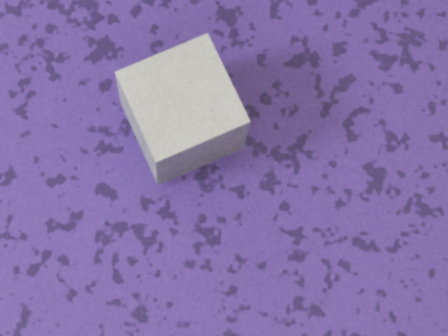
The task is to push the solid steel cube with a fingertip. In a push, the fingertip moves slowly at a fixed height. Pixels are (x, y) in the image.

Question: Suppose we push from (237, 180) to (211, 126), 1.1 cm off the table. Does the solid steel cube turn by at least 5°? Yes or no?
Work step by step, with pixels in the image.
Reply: In the image, it goes mostly up.
The center of mass is at (181, 112). Projected to the push's height, it's at (181, 120).
The push's line passes right of the center of mass.
Pushing up, right of the center of mass, turns it counterclockwise.
Answer: Yes
